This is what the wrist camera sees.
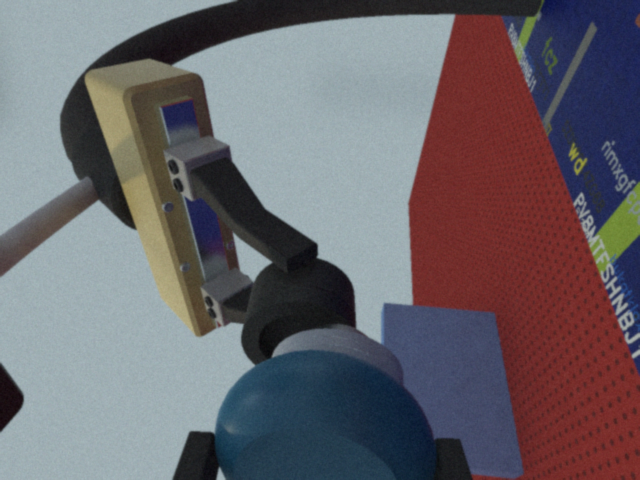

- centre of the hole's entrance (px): [299, 344]
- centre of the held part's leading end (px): [338, 356]
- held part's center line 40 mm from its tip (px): [318, 470]
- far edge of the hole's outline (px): [298, 370]
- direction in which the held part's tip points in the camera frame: [0.16, -0.41, 0.90]
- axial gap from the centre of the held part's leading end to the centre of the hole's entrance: 6 mm
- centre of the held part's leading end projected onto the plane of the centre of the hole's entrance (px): [338, 341]

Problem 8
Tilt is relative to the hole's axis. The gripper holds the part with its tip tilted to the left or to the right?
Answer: The tip is tilted to the right.

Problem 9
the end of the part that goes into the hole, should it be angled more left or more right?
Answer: left

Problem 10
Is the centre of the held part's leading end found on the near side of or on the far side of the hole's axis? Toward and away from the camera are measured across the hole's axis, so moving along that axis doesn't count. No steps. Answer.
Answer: near side

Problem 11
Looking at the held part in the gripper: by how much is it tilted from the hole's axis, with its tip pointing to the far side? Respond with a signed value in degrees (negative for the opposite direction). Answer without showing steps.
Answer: 10
